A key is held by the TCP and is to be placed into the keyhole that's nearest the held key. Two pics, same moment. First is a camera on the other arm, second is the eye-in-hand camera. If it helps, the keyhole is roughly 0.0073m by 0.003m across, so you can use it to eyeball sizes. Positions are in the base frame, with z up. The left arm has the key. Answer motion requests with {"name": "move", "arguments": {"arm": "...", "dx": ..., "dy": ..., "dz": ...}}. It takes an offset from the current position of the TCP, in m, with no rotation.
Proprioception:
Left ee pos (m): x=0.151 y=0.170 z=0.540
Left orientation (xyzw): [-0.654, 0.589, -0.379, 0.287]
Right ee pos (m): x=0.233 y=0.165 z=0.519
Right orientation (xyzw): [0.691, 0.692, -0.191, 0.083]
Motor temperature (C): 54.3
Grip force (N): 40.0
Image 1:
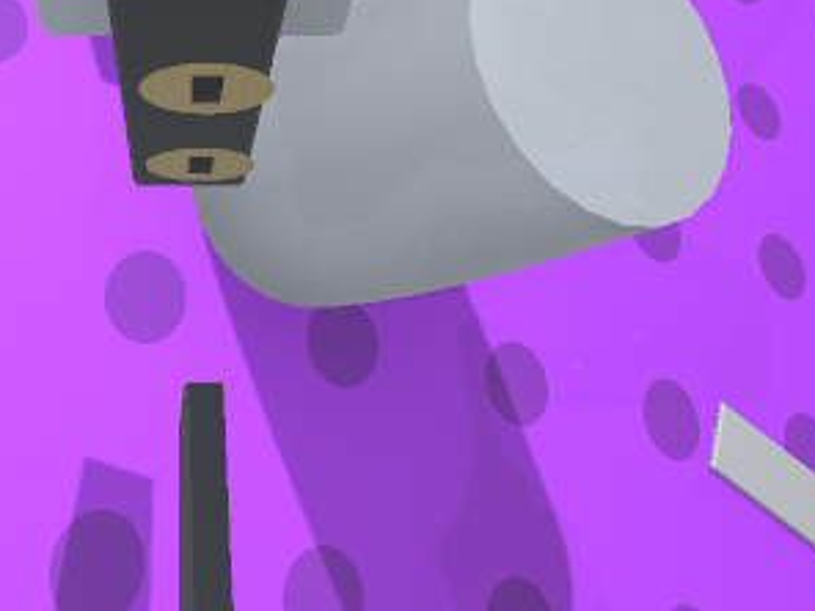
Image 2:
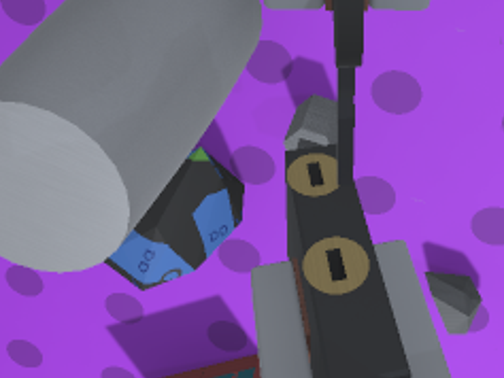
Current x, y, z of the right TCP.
x=0.233 y=0.165 z=0.519
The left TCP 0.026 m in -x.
{"name": "move", "arguments": {"arm": "left", "dx": -0.026, "dy": 0.000, "dz": 0.000}}
